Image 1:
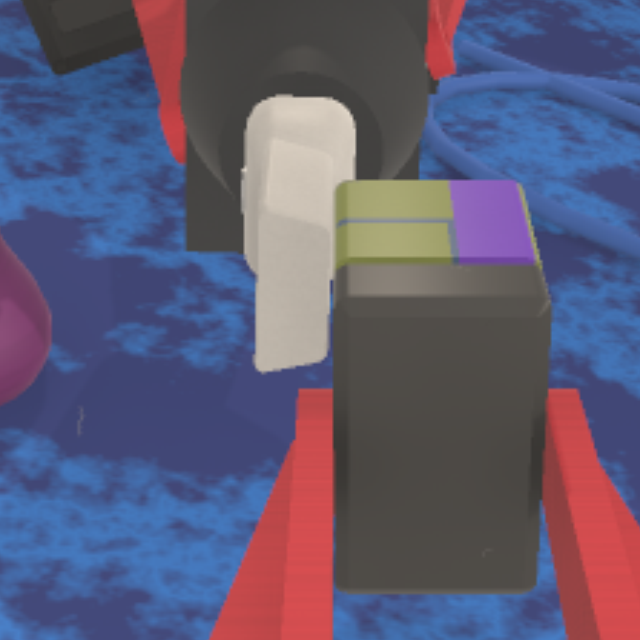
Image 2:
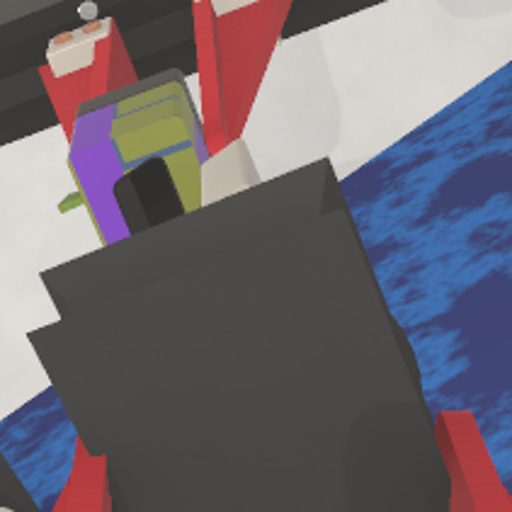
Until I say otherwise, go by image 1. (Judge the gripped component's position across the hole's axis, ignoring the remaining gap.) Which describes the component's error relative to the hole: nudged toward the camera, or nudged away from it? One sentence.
It's nudged toward the camera.
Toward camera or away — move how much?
1 mm away from the camera.
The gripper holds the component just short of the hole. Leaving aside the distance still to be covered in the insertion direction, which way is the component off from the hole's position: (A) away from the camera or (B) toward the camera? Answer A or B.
B
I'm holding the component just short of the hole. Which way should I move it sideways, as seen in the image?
Right.
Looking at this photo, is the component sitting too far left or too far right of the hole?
It's sitting too far left.
